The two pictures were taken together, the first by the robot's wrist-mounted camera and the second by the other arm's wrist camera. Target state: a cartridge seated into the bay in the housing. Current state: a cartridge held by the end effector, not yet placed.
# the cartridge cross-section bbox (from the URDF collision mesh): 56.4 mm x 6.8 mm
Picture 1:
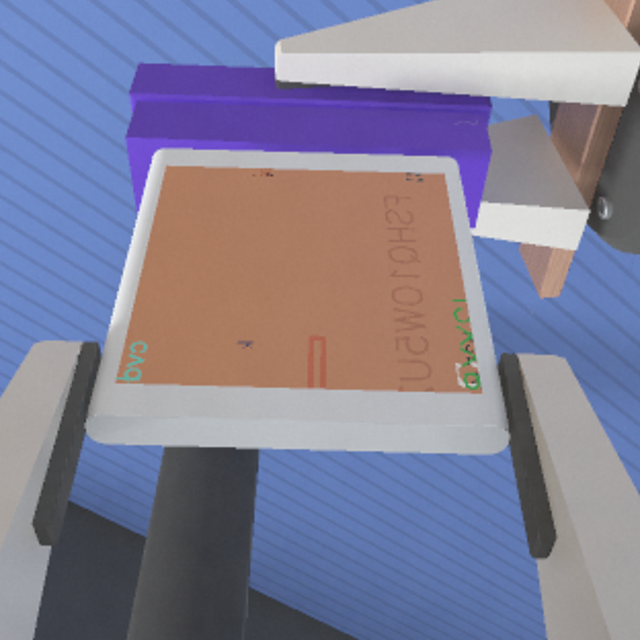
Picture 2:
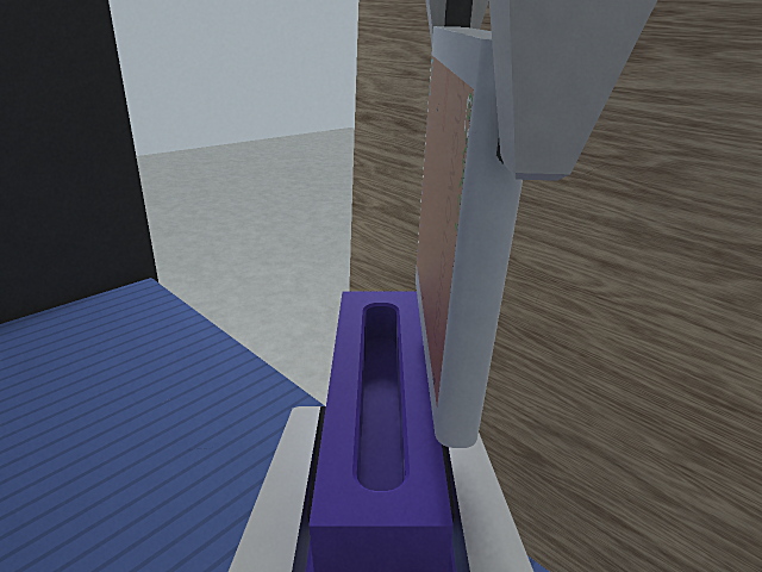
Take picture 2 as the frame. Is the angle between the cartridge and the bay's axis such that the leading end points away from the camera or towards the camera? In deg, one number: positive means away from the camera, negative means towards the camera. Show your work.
If it were straight, the cartridge would be seen about 55° from end-on
It's seen about 55° from end-on
Its rear end leans 55 - 55 = 0°
Answer: 0

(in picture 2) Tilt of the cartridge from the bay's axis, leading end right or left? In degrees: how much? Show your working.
Leading end at [439, 341]
50 mm back along its center line: [467, 77]
If it were straight, that would be at [457, 77]
The difference has a component of 9.7 px right
At about 6.48 px/mm, that's 9.7 / 6.48 = 1.5 mm
Its rear end leans asin(1.5 / 50) = 2° that way, so its leading end points left
Answer: 2° left

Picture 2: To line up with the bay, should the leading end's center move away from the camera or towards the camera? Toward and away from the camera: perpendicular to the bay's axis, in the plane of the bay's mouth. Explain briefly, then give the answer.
Picture 2: leading end at [439, 341], bay at [380, 373]
Picture 1: leading end at [305, 166], bay at [307, 185]
Let g be the gap along the axis, d the offset away from picture 2's camera, and s the offset to the right in picture 2
s ≈ 11.9 mm
In picture 2 it looks 6.5 mm out along the axis: 0.78 g + 0.63 d - 0.05 s = 6.5
In picture 1 it looks -0.5 mm across the axis (right is positive): -1.0 d + 0.06 s = -0.5
Solving: g = 8.1 mm, d = 1.2 mm
Answer: Towards

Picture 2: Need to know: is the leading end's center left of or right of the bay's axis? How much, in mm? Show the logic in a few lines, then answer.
Leading end at [439, 341], bay at [380, 373]
Gap along the axis ≈ 8.1 mm
Pushed straight in, it lands at [437, 372]
Its miss has a component of 56.1 px right
Scale that way ≈ 4.7 px/mm
Offset = 56.1 / 4.7 = 11.9 mm
Answer: 11.9 mm right

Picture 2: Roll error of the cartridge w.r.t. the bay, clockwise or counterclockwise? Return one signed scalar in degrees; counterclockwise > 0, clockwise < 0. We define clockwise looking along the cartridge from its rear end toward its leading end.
0

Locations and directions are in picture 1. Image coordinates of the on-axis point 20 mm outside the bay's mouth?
[303, 258]

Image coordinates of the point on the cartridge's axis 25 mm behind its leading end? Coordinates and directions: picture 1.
[302, 264]

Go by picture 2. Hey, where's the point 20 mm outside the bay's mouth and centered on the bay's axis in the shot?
[380, 291]

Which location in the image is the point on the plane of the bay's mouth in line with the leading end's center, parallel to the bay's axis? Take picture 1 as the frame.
[306, 139]
